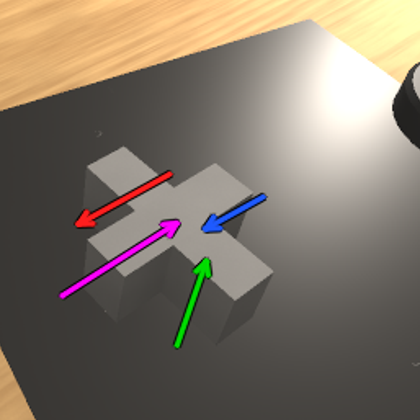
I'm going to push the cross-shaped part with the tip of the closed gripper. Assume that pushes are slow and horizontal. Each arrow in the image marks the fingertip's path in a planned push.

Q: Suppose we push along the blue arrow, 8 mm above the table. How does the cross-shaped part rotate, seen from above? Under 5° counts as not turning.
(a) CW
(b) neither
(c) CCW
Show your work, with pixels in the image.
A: The push goes from (263, 196) to (205, 228).
In the image, it goes mostly left.
The center of mass is at (167, 240). Projected to the push's height, it's at (164, 252).
The push's line passes through the center of mass.
Pushing left, through the center of mass, slides it with almost no turn.
Answer: b
